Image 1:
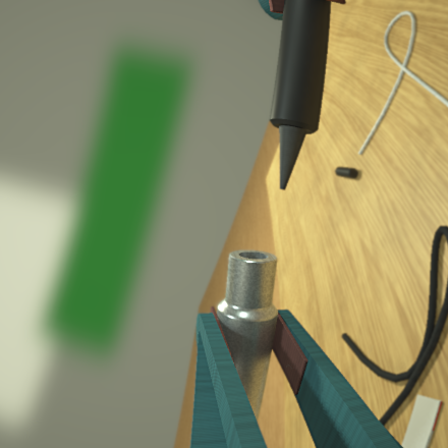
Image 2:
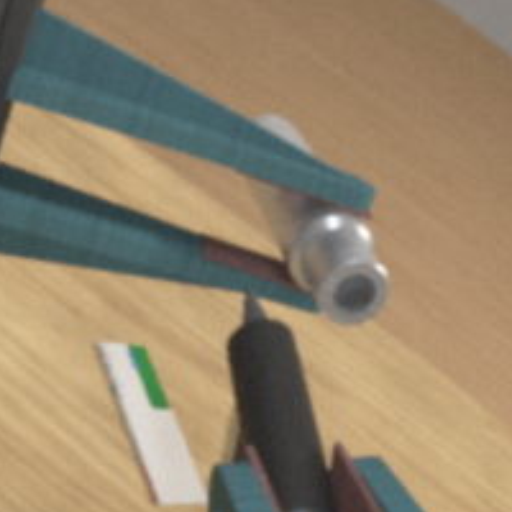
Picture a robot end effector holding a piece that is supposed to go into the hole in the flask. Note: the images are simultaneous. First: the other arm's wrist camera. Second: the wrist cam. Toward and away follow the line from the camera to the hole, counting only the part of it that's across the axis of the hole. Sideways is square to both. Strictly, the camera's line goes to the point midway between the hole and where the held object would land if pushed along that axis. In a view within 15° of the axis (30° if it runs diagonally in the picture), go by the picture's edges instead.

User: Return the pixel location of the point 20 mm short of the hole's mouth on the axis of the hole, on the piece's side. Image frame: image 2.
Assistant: x=381, y=339
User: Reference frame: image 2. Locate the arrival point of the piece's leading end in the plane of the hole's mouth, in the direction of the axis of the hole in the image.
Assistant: x=226, y=235
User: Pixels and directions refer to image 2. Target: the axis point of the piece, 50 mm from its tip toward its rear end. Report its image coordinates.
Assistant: x=290, y=488
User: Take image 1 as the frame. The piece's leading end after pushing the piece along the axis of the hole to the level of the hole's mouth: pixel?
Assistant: x=273, y=287
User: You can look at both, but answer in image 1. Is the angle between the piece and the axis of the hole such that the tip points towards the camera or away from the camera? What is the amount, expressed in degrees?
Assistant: Towards, 4 degrees
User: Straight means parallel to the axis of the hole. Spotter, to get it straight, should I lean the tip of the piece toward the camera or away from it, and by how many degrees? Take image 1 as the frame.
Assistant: Away from the camera, 4°
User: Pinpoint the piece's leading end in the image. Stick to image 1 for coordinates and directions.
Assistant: x=282, y=189
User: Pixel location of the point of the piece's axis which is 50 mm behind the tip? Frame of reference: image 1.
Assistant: x=307, y=4
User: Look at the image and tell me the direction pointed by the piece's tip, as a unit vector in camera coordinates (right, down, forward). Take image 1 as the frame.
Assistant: [-0.17, 0.97, 0.15]
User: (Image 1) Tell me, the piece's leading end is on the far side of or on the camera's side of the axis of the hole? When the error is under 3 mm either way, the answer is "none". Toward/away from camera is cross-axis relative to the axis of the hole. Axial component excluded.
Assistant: Camera's side
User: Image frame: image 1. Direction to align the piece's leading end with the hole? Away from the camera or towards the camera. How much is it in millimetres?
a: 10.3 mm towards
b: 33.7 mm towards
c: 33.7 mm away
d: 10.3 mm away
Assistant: c
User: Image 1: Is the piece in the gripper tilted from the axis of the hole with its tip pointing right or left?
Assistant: Left
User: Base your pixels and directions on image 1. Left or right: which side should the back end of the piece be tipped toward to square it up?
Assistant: Left
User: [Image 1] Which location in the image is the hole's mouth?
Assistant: x=253, y=255
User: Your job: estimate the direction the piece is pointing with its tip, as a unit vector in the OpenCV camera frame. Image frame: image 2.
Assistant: [0.05, -0.54, 0.84]
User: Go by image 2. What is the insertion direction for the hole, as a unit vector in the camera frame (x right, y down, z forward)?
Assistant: [0.02, -0.41, 0.91]
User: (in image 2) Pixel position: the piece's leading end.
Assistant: x=248, y=290
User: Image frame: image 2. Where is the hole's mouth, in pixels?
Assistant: x=354, y=294
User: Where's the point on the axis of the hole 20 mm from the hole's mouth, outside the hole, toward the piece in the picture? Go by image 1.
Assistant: x=257, y=197
